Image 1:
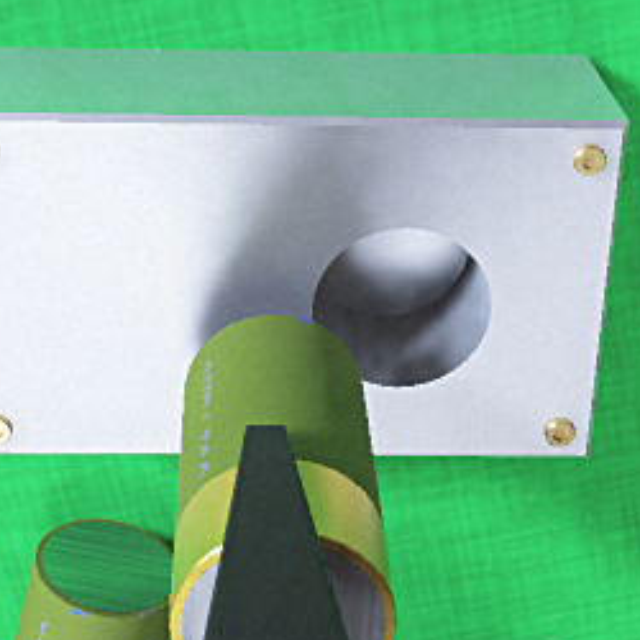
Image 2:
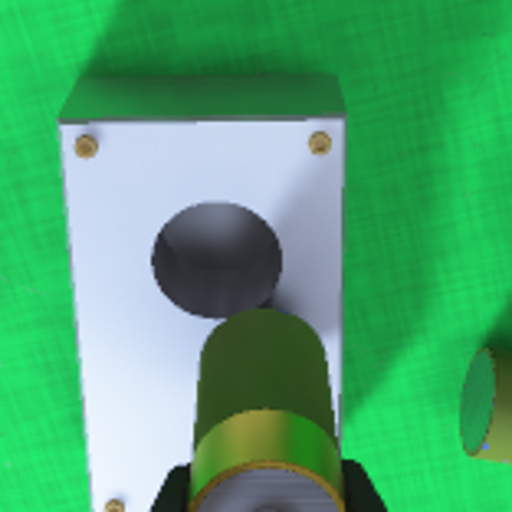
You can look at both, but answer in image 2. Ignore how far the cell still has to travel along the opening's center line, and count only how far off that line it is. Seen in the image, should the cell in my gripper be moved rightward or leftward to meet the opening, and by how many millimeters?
Leftward, 9.7 mm
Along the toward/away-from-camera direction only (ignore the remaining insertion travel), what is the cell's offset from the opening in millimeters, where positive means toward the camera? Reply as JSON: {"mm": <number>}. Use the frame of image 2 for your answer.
{"mm": -18.8}
